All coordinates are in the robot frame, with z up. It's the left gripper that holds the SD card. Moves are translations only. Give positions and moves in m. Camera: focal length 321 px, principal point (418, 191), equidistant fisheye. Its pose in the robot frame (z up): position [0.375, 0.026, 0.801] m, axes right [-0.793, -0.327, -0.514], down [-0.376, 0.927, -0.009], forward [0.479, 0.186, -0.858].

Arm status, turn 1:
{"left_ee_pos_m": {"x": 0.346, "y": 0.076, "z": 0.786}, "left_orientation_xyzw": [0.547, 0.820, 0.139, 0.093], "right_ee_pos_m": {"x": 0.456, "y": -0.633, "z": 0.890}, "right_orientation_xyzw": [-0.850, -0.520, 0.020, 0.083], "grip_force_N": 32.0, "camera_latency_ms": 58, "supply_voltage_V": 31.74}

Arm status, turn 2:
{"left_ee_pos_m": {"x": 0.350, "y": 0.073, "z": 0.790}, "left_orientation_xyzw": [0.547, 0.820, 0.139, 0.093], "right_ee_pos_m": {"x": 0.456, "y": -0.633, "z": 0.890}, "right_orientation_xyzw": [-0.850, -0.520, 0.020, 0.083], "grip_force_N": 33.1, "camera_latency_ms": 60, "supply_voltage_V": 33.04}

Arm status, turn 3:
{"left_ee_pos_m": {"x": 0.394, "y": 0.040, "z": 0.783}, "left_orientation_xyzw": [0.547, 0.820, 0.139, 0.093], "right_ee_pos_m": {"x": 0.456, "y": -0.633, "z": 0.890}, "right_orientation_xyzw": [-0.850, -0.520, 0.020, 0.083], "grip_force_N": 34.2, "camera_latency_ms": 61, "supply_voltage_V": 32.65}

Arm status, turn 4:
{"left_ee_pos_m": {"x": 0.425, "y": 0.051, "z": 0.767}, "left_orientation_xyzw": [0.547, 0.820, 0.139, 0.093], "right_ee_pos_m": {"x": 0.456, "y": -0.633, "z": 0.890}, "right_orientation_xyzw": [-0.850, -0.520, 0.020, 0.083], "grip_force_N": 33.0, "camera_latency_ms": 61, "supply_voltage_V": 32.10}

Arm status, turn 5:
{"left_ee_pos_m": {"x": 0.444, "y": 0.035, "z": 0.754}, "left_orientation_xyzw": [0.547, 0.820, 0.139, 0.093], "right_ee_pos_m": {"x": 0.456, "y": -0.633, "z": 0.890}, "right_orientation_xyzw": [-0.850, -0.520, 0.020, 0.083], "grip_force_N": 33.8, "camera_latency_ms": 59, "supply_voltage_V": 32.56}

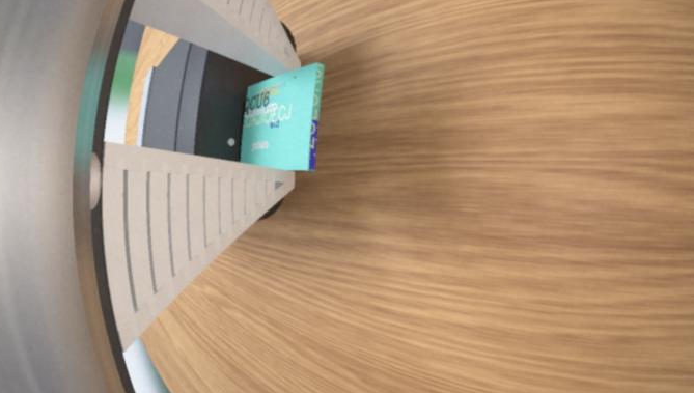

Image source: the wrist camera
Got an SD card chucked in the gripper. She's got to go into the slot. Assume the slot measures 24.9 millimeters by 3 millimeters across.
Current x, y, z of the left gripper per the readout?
{"x": 0.444, "y": 0.035, "z": 0.754}
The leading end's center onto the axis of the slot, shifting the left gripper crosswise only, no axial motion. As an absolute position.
{"x": 0.442, "y": 0.039, "z": 0.754}
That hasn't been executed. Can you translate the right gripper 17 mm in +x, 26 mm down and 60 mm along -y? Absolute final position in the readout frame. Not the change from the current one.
{"x": 0.473, "y": -0.693, "z": 0.864}
